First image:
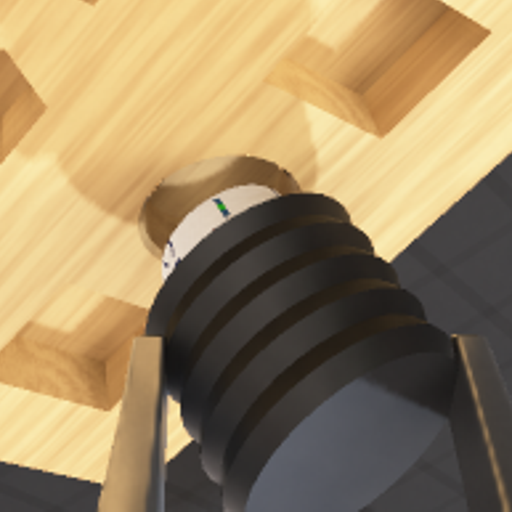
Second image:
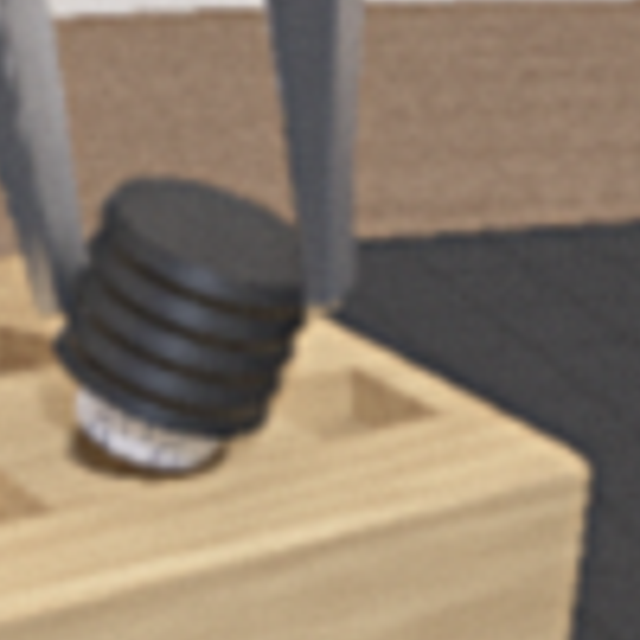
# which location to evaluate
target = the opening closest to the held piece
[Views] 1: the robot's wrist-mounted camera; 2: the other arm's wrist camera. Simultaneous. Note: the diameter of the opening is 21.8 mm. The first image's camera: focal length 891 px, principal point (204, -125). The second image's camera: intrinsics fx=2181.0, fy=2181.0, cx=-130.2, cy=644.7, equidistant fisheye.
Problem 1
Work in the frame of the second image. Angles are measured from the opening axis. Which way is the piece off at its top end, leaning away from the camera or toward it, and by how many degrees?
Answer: Toward the camera, 6°
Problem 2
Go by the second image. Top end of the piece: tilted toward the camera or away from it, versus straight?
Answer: Toward
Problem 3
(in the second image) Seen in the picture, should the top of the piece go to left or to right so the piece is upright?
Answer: left
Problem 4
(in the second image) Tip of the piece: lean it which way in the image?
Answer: Right
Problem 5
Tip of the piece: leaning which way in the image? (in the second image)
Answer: Left
